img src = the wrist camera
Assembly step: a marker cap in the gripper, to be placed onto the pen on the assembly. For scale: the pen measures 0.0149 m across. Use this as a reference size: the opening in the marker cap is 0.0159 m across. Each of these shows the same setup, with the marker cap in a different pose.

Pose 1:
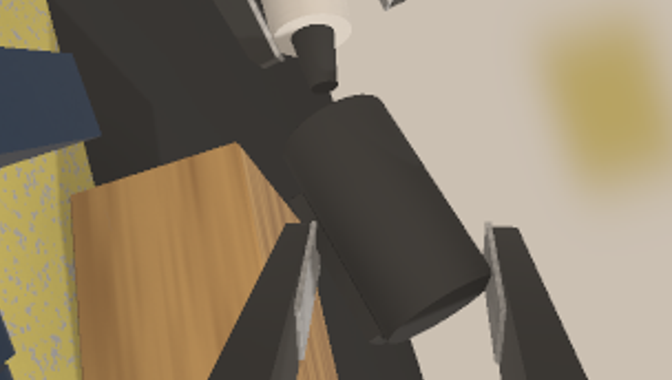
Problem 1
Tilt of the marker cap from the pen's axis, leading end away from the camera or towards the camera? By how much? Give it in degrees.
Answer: away, 5 degrees

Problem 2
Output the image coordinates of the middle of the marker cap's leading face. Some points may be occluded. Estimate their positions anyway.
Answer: (333, 130)

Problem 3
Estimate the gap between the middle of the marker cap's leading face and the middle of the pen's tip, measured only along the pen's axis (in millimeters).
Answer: 5.7 mm

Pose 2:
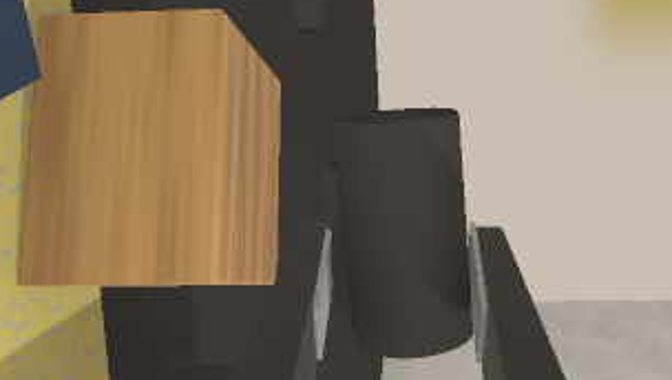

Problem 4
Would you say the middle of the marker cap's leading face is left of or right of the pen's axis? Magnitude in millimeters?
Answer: right, 13.6 mm

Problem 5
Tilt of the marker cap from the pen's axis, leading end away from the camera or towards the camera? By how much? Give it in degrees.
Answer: towards, 11 degrees

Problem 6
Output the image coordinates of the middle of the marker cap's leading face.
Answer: (396, 114)

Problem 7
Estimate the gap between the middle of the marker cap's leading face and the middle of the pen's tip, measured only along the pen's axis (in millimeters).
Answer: 12.0 mm
